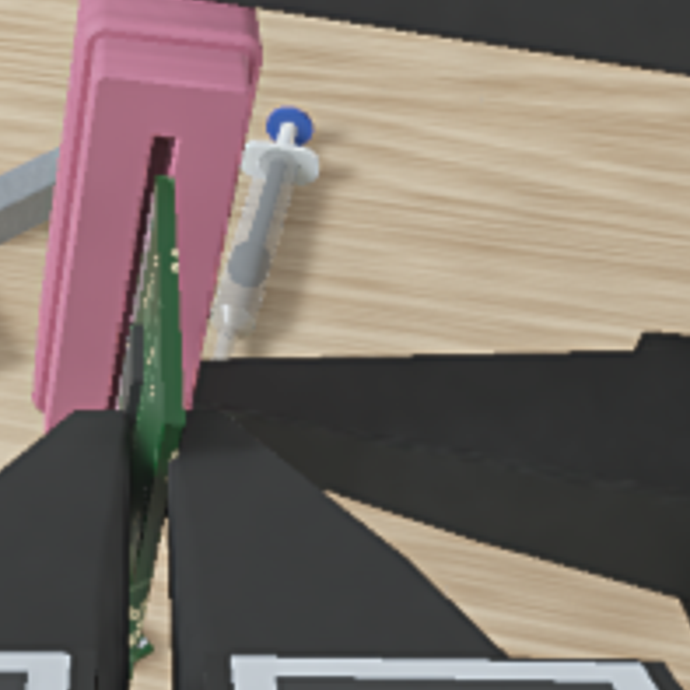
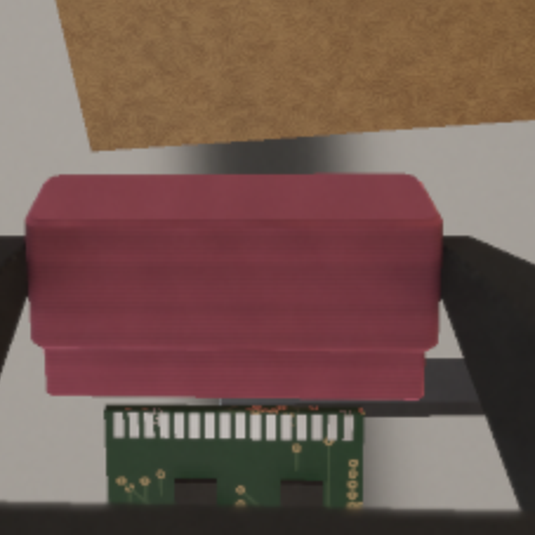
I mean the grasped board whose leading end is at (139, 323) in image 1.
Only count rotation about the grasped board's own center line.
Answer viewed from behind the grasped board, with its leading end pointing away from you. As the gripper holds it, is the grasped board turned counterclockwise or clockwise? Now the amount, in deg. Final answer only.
clockwise, 8.6 deg
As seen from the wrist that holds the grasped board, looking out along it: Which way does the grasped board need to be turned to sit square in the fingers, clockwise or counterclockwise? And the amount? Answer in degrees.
counterclockwise, 8.6 deg
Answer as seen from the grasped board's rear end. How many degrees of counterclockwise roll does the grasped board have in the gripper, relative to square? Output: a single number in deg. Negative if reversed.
-8.6
